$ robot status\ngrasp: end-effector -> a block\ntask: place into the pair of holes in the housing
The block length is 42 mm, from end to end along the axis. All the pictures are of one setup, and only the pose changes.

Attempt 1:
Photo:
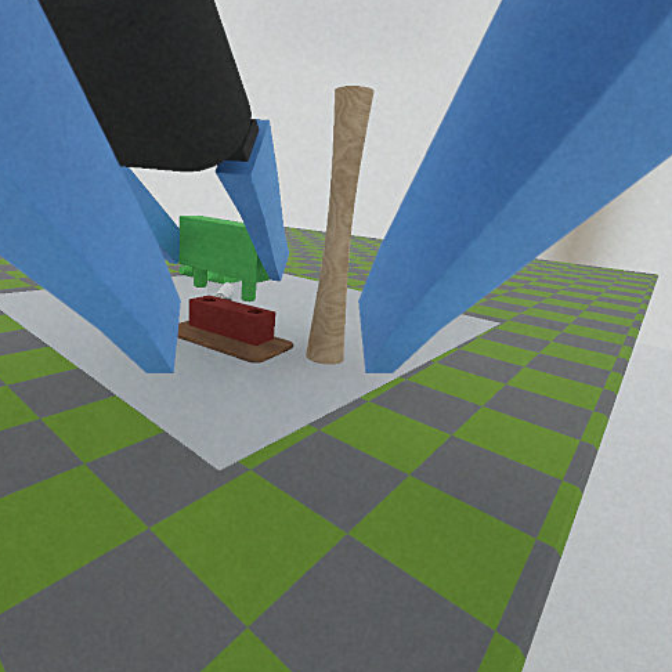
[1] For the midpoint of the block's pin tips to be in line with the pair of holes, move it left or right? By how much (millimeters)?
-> 5 mm right

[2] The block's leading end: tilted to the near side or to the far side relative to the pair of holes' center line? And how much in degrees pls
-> 2° to the far side

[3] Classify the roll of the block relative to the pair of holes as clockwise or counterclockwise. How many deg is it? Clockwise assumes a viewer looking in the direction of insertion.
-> 0°
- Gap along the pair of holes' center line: 11 mm

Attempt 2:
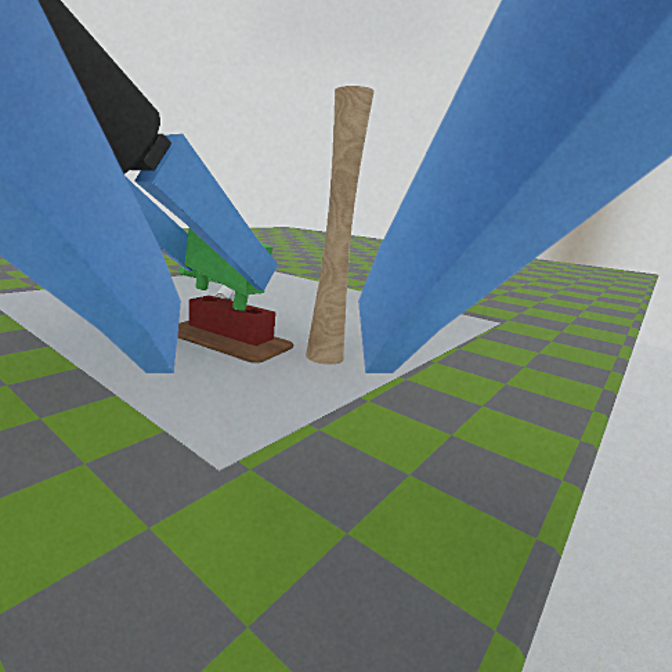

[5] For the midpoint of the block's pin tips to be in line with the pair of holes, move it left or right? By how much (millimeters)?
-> 8 mm right

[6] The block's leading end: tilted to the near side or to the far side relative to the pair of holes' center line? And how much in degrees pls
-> 5° to the far side

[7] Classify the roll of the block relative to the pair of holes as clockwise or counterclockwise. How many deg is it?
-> 8° clockwise
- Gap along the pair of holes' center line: 3 mm

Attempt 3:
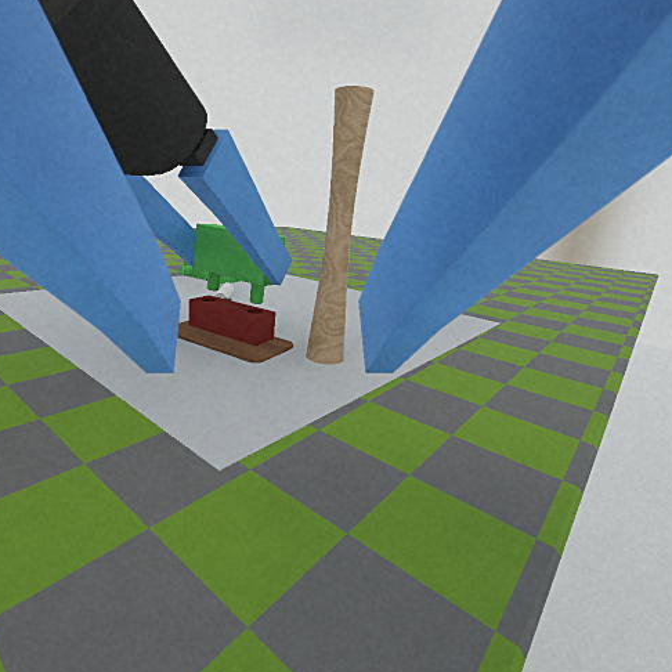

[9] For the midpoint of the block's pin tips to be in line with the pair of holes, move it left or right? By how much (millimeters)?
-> 2 mm left

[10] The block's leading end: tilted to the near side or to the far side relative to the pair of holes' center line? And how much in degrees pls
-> 0°

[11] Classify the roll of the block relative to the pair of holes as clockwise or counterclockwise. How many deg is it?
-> 3° clockwise
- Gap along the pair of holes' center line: 6 mm

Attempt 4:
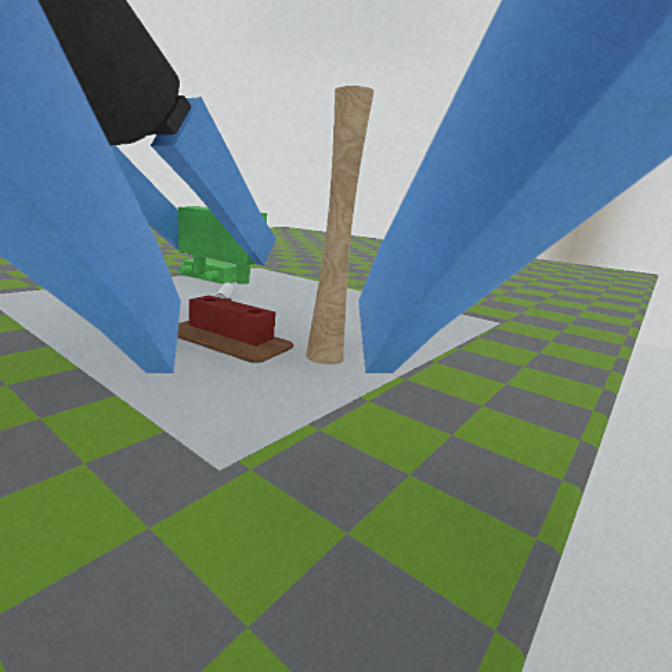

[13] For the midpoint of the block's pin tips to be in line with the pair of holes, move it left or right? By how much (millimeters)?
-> 7 mm right

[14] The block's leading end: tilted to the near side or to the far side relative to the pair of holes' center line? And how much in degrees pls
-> 2° to the far side

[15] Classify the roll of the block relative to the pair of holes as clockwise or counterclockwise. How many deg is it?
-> 3° clockwise
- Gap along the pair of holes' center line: 17 mm

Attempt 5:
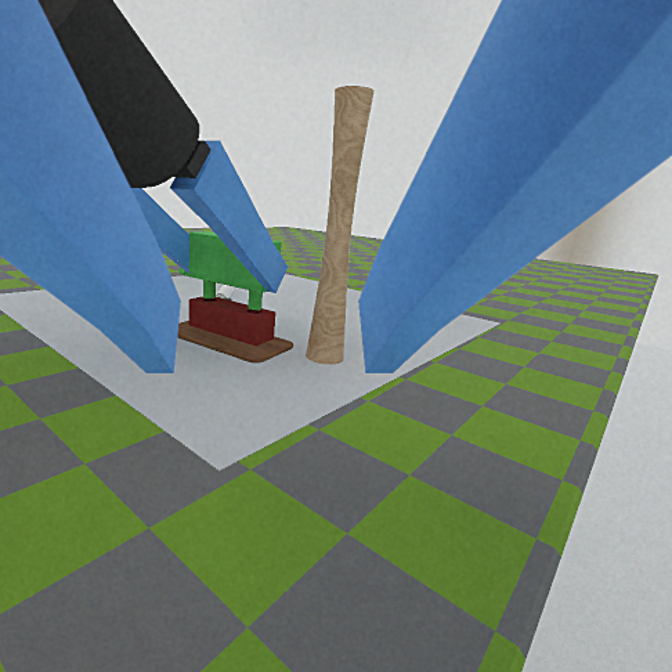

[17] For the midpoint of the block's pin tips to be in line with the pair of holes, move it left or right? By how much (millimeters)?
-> 0 mm

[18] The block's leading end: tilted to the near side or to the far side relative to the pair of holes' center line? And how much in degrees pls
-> 0°

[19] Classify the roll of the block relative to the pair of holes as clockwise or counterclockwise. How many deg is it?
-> 0°
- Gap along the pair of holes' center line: 2 mm

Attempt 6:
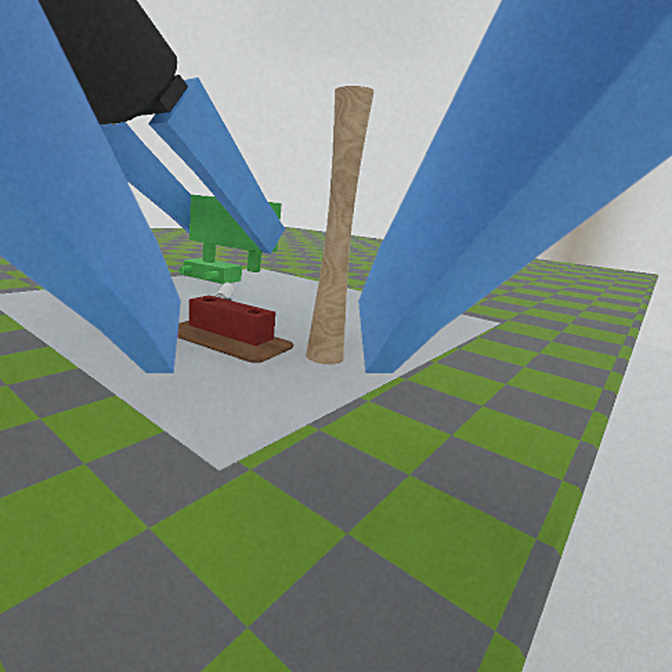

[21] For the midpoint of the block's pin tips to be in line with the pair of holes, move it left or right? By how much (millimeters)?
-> 2 mm right

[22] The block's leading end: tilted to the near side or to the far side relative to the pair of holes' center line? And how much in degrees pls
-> 1° to the near side

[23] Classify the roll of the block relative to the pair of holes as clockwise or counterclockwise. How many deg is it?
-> 1° clockwise
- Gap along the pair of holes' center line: 24 mm

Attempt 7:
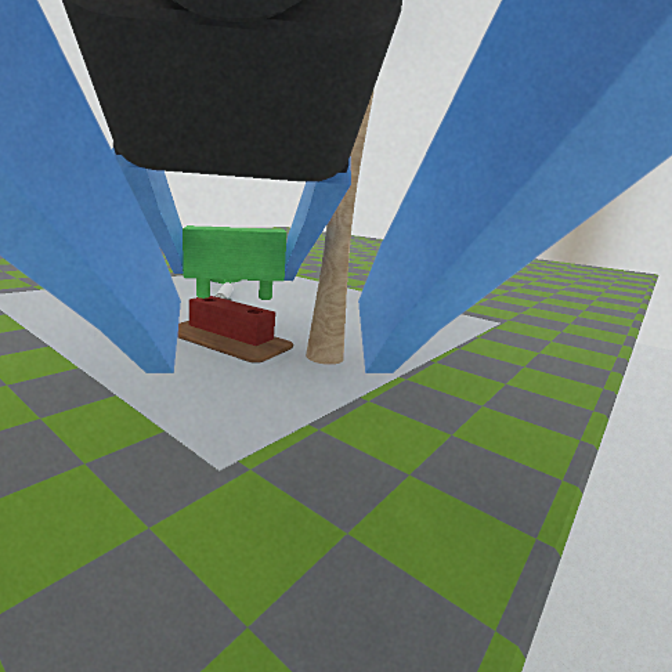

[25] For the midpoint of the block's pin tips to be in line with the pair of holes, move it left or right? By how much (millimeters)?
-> 2 mm left

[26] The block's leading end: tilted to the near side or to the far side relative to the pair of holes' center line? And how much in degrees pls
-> 2° to the far side

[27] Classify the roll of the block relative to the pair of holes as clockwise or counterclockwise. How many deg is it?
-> 38° counterclockwise
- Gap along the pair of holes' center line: 7 mm

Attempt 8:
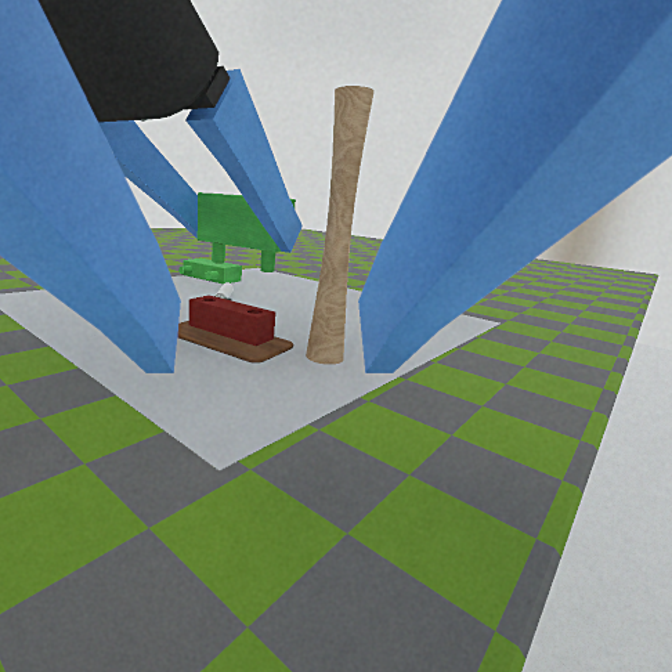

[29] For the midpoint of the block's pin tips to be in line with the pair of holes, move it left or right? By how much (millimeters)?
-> 6 mm left

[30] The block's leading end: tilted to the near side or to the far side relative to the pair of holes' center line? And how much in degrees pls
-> 0°

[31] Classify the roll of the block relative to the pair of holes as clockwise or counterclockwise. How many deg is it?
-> 1° counterclockwise
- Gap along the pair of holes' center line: 26 mm
